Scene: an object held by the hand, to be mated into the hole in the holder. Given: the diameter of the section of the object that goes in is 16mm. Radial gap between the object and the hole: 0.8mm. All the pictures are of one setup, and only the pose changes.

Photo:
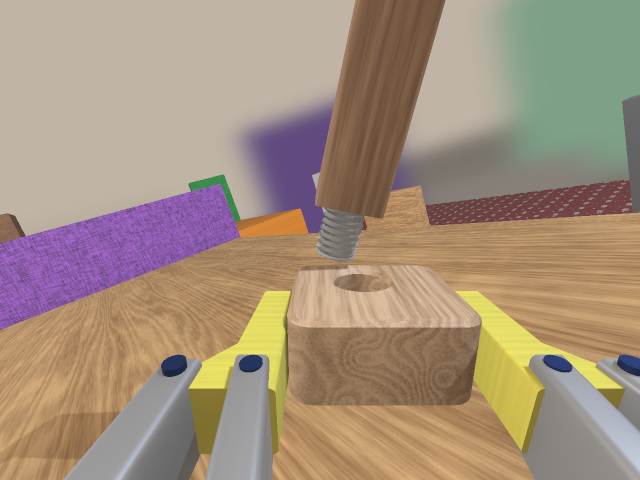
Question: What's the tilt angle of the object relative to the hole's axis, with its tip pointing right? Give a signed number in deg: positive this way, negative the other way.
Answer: -12.0
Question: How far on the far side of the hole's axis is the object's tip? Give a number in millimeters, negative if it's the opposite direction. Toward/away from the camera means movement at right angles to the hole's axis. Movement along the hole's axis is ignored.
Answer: 21.2

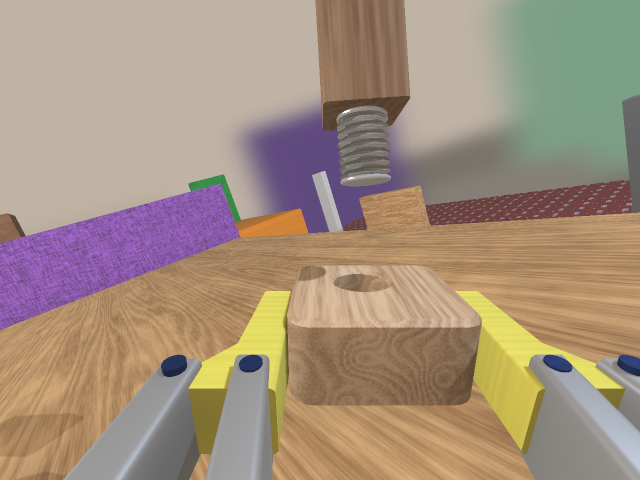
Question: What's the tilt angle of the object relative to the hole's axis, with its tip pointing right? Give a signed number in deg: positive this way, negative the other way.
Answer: 5.6
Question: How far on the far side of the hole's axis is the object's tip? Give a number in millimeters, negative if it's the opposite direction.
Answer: 3.0

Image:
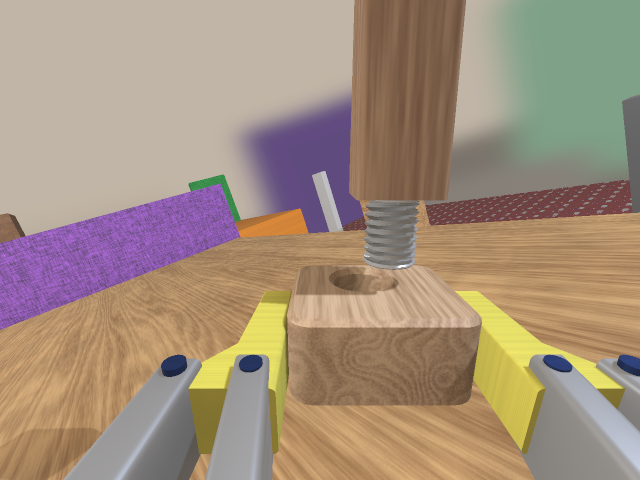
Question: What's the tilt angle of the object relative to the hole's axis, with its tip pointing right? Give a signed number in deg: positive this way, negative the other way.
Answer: 0.3
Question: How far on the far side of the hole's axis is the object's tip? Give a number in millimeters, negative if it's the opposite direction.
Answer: -1.0
